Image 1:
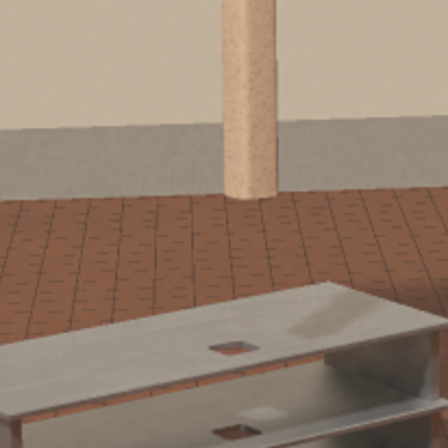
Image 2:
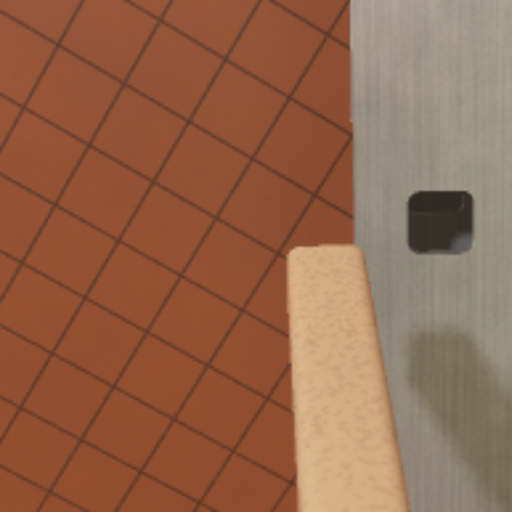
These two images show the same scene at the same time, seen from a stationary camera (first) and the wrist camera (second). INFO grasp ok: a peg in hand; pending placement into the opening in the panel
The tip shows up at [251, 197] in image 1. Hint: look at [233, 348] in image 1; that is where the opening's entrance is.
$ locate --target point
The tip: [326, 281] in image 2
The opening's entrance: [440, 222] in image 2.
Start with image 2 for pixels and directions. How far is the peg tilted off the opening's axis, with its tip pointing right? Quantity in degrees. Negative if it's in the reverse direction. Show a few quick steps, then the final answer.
Tip at [326, 281]
50 mm back along its center line: [347, 463]
If it were straight, that would be at [321, 442]
The difference has a component of 23.8 px right
At about 9.55 px/mm, that's 23.8 / 9.55 = 2.5 mm
Its rear end leans asin(2.5 / 50) = 3° that way, so its tip points left
=> -3

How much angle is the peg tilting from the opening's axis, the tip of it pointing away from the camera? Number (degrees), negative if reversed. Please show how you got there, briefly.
If it were straight, the peg would be seen about 20° from end-on
It's seen about 23° from end-on
Its rear end leans 23 - 20 = 3° away from the camera, so its tip points towards the camera
=> -3

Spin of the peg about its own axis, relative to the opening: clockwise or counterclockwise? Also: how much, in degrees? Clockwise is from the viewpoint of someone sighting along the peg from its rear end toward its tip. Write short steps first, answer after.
Across its tip, its midline runs from [290, 281] to [362, 280]
Matched to the opening, that would run from [290, 282] to [362, 279]
So it's rolled about 1° clockwise
=> Clockwise, 1°

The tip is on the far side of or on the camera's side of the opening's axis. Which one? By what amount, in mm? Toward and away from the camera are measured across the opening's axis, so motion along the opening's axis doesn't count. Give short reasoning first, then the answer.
Image 2: tip at [326, 281], opening at [440, 222]
Image 1: tip at [251, 197], opening at [233, 348]
Let g be the gap along the axis, d the offset away from image 2's camera, and s the offset to the right in image 2
s ≈ -17.4 mm
In image 2 it looks 4.8 mm out along the axis: 0.31 g + 0.95 d + 0.11 s = 4.8
In image 1 it looks 35.7 mm out along the axis: 0.96 g + 0.16 d + 0.21 s = 35.7
Solving: g = 42.1 mm, d = -6.7 mm
=> Camera's side, 6.7 mm
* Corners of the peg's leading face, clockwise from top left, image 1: [223, 196], [257, 193], [279, 197], [245, 201]
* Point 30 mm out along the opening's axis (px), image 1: [230, 230]
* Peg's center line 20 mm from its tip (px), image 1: [250, 114]
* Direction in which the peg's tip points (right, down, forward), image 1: [0.02, 0.99, 0.11]
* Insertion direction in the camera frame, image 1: [0.03, 0.98, 0.18]
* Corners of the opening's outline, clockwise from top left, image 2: [407, 191], [474, 190], [473, 253], [407, 255]
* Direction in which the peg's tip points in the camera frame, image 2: [-0.07, -0.40, 0.91]
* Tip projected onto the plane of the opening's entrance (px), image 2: [329, 192]
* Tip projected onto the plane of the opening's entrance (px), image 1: [256, 367]

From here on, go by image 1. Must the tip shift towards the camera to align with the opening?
No

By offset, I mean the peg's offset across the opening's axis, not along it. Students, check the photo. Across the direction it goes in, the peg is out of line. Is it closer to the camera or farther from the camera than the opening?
Closer
